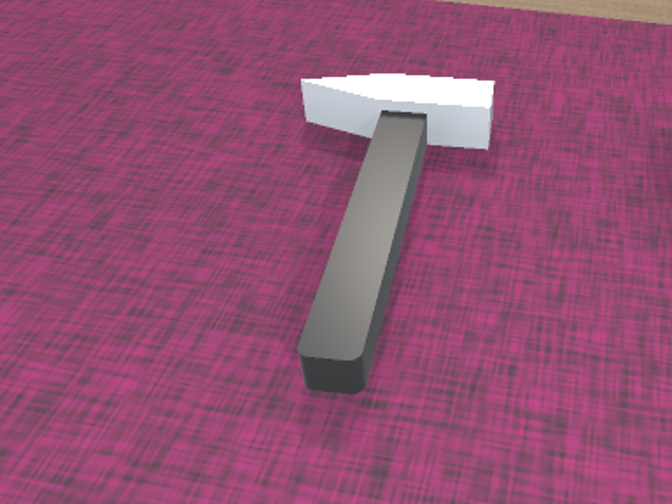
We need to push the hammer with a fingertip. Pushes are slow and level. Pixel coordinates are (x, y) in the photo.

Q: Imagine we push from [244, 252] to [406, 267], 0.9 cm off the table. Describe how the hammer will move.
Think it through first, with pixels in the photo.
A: In the photo, it goes mostly right.
The center of mass is at [411, 118]. Projected to the push's height, it's at [412, 123].
The push's line passes below the center of mass.
Pushing right, below the center of mass, turns it counterclockwise.
Answer: It slides, and turns counterclockwise by about 20° (seen from above).
